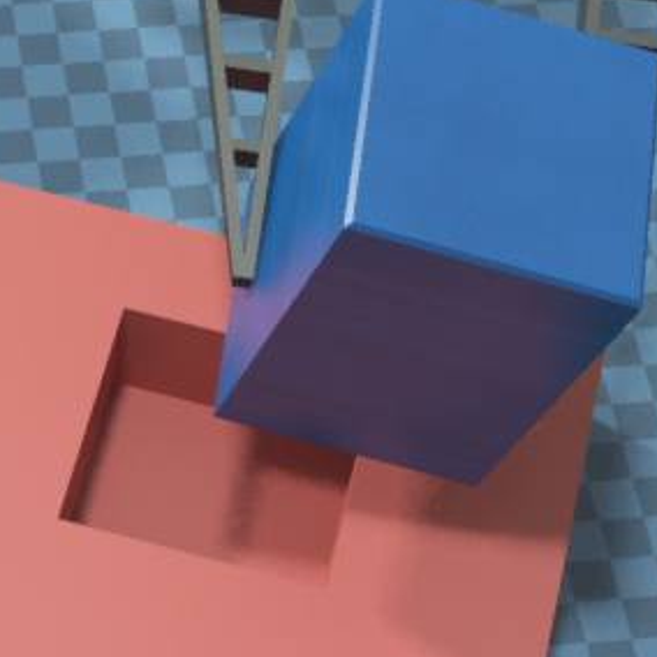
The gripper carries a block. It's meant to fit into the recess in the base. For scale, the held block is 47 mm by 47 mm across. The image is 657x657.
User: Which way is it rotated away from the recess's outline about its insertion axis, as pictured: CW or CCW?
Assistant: CCW
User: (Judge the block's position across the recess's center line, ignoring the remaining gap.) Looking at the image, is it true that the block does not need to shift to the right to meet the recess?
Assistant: Yes
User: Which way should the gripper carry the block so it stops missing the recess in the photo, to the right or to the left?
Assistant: It should carry it to the left.
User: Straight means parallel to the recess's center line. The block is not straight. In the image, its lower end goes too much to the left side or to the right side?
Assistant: left
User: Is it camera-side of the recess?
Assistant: No.
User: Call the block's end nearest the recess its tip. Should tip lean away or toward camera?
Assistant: toward
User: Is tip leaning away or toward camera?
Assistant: away
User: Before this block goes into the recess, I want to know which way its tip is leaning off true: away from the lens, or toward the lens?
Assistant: Away from the lens
